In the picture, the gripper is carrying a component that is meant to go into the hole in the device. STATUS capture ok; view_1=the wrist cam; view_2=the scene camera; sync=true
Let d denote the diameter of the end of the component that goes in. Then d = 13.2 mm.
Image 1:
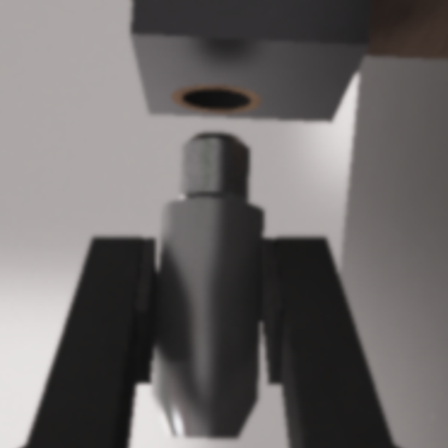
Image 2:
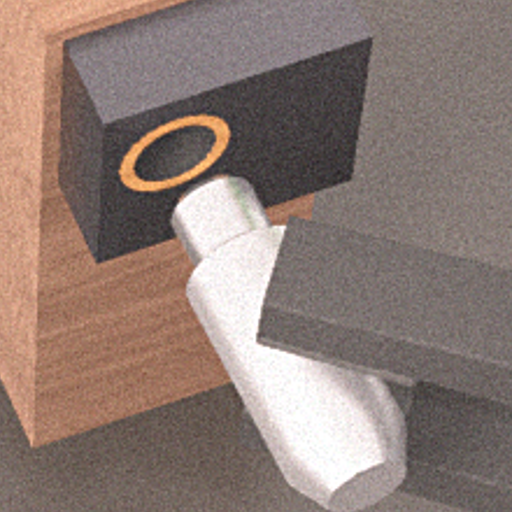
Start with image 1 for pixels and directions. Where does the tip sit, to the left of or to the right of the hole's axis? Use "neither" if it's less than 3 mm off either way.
neither
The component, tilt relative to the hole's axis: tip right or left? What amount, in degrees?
0°
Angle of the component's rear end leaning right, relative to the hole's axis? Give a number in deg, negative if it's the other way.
0
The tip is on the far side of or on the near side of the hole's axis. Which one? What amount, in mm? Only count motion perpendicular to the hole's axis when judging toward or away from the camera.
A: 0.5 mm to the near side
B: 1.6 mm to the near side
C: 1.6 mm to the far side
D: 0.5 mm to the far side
B
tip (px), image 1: [216, 139]
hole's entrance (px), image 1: [216, 99]
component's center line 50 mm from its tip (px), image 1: [204, 407]
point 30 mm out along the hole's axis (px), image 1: [209, 251]
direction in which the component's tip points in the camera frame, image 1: [0.05, -0.97, 0.25]
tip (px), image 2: [205, 195]
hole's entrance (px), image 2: [174, 153]
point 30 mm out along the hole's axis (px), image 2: [252, 310]
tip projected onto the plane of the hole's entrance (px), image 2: [184, 152]
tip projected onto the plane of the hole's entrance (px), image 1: [218, 97]
